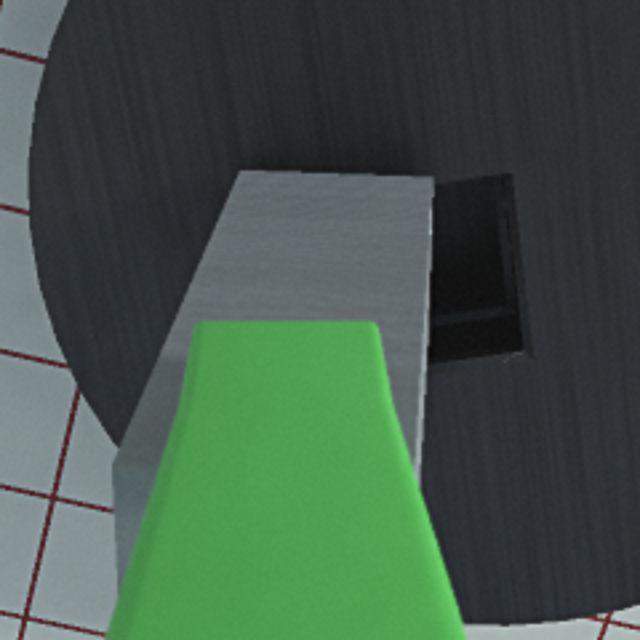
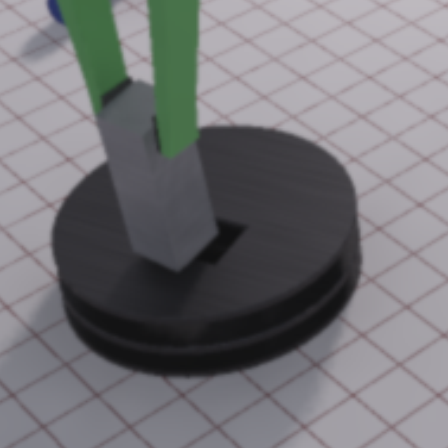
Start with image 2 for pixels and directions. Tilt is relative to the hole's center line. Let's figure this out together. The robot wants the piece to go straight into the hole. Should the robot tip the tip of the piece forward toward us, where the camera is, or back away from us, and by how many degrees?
Forward toward us, 5 degrees.

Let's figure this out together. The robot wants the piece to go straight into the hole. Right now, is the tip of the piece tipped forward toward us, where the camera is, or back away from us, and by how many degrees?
Back away from us, 5 degrees.

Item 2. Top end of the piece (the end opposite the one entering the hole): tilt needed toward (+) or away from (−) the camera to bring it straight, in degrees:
-5°

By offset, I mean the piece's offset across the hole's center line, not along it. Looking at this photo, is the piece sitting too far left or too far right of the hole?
It's sitting too far left.

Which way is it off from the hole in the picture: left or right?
Left

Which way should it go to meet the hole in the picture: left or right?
Right

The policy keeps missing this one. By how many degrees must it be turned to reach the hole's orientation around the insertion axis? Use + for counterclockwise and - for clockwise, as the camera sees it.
9°

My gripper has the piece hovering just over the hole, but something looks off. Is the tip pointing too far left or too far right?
Too far right.

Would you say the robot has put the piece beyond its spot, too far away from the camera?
No

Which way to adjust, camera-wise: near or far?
Far.

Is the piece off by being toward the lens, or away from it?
Toward the lens, 4.3 mm.
